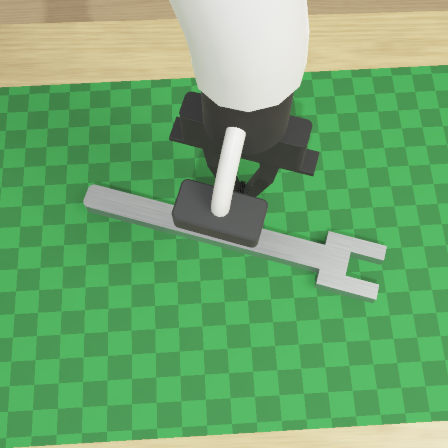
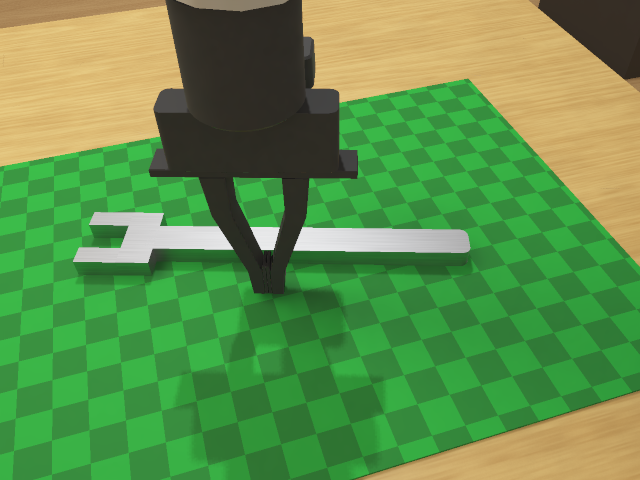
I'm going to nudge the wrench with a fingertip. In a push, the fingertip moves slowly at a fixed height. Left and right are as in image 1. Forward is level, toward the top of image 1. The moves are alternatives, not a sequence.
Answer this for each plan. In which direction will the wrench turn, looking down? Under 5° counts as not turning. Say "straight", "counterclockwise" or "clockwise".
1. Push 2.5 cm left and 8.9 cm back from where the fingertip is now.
counterclockwise
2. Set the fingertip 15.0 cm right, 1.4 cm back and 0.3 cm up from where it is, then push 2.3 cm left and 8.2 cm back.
clockwise
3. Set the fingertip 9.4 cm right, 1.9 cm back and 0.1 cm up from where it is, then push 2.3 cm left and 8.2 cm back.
clockwise
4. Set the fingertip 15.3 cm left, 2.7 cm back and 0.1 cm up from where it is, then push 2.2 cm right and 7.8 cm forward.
clockwise
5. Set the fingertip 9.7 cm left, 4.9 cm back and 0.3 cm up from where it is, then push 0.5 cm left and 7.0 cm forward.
clockwise
